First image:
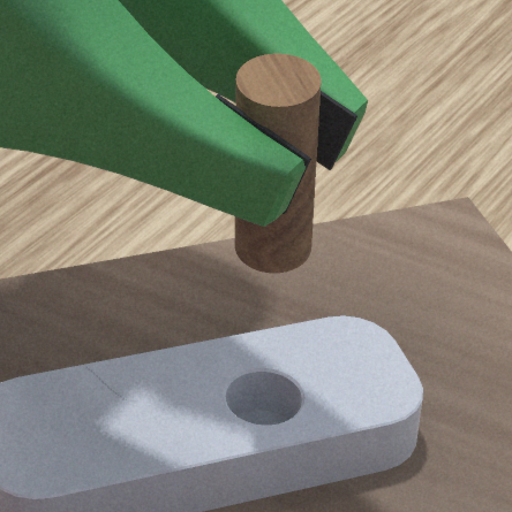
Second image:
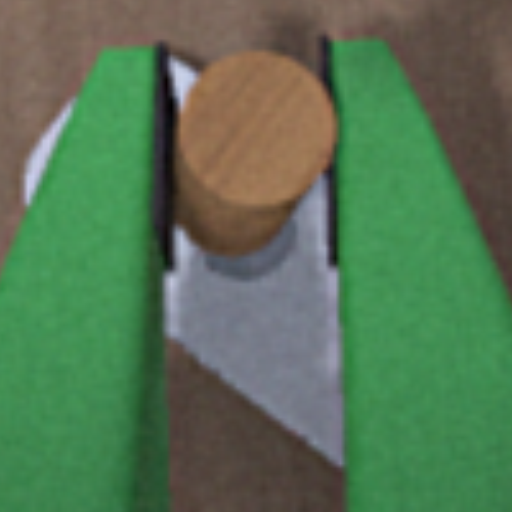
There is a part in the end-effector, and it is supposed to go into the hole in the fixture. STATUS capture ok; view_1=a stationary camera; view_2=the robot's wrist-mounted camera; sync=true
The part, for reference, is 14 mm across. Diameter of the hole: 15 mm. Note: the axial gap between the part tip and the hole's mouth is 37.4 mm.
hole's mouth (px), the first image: [263, 395]
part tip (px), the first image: [273, 245]
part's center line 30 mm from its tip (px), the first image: [277, 119]
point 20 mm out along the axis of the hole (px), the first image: [268, 317]
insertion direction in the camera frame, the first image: [-0.02, 0.85, 0.53]
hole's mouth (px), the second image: [244, 228]
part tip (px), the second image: [230, 197]
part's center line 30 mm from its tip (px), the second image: [249, 146]
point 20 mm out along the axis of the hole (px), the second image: [236, 214]
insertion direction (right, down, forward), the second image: [0.01, 0.22, 0.98]
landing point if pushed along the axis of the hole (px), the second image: [247, 227]
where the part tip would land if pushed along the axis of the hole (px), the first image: [263, 397]
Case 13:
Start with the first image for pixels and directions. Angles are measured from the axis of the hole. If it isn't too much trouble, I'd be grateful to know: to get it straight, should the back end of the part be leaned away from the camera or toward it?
Away
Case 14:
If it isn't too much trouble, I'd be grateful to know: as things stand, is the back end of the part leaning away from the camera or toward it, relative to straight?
Toward
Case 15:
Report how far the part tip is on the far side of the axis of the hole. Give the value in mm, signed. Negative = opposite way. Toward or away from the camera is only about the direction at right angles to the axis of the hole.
0
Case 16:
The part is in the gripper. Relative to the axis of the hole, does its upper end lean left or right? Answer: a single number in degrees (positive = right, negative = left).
-1.2
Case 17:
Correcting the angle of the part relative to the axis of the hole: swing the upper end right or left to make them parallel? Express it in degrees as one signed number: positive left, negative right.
-1.2
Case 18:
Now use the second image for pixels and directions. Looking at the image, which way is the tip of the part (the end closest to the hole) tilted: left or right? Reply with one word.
left
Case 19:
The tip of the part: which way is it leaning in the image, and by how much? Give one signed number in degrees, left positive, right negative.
7.2°
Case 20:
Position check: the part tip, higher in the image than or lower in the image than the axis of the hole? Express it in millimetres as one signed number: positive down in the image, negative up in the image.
0
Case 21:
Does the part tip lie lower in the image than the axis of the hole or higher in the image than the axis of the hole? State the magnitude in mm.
0 mm
